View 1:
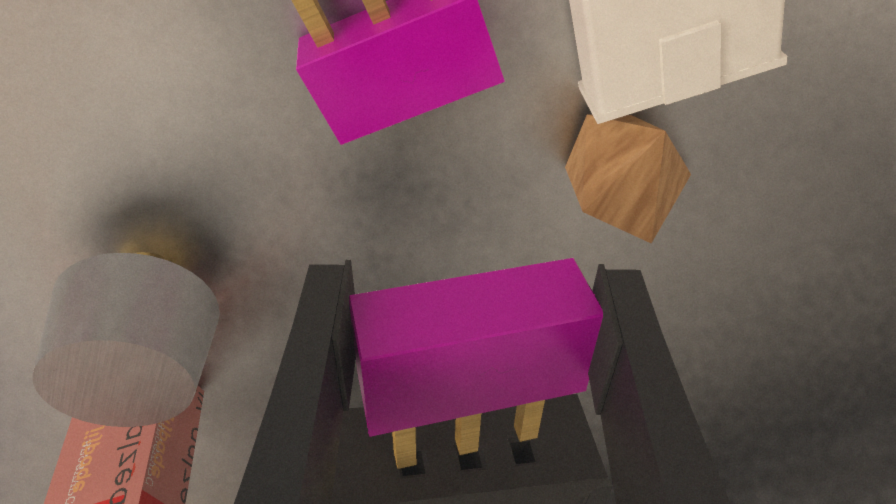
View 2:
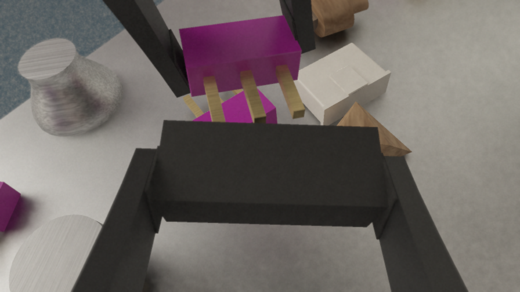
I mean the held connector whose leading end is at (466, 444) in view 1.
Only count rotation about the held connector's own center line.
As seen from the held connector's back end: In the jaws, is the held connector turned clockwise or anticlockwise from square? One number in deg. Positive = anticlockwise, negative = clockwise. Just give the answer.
14.6
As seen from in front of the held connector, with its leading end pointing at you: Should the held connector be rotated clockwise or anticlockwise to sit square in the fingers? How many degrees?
14.6° anticlockwise
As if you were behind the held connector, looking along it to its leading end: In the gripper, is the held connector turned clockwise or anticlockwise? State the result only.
Anticlockwise
